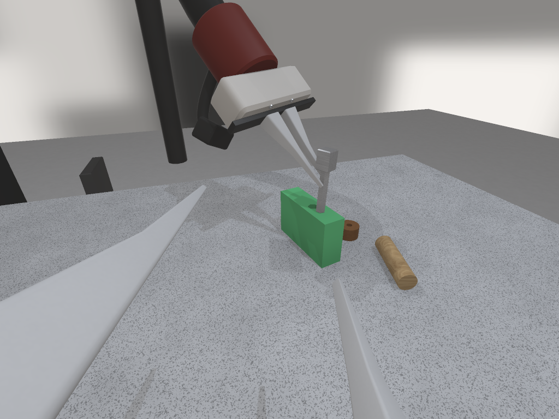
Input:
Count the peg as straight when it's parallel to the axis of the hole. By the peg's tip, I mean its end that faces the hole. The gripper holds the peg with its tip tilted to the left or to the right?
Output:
The tip is tilted to the left.
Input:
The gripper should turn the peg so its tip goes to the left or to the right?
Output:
So the tip goes to the right.
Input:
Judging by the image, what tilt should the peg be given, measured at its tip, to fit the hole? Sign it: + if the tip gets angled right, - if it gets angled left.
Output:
3°
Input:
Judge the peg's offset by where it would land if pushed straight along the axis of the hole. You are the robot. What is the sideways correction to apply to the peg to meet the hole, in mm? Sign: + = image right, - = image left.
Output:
-9 mm
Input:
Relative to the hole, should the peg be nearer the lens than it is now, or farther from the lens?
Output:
Farther
